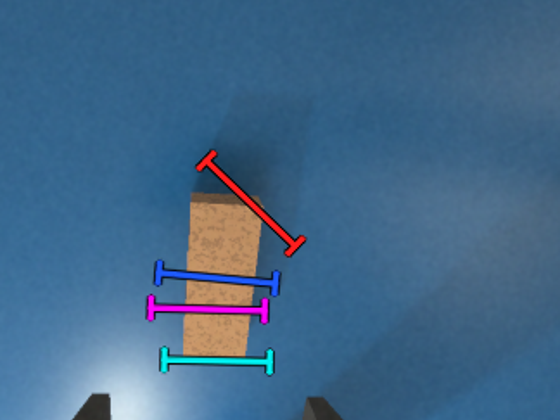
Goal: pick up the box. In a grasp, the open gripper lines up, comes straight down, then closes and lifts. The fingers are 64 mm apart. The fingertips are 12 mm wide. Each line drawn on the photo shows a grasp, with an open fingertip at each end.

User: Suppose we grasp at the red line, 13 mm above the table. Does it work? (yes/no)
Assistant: no
